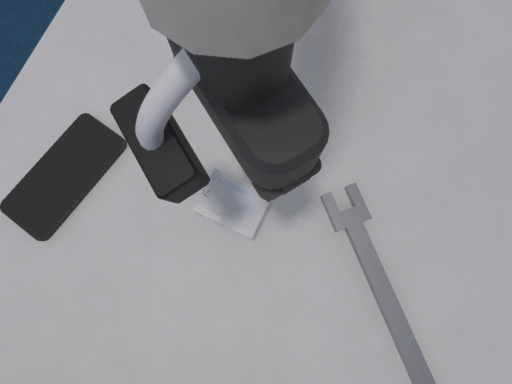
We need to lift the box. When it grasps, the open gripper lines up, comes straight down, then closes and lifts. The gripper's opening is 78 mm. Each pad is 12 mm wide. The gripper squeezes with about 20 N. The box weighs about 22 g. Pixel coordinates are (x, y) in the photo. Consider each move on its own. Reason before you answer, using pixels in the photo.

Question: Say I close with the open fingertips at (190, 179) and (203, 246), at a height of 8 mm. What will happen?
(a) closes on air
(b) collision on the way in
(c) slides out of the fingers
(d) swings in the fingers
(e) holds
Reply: Way in: clear.
The fingers overlap it by 17 mm from their tips.
They meet a corner or a slope.
That's too steep for friction to hold.
Answer: c

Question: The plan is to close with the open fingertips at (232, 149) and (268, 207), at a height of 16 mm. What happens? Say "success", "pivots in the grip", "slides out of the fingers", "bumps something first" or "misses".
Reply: Way in: a finger hits the box at (265, 208).
Answer: bumps something first

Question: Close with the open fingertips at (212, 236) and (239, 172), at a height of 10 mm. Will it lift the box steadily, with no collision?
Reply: Way in: clear.
The fingers overlap it by 15 mm from their tips.
Width at the pads: 52 mm
Once gripped, the pads press on it head-on.
Weight: about 22 g
Center of mass: (233, 204), 8 mm horizontally from the middle of where it's gripped
The pads can hold that.
Answer: Yes
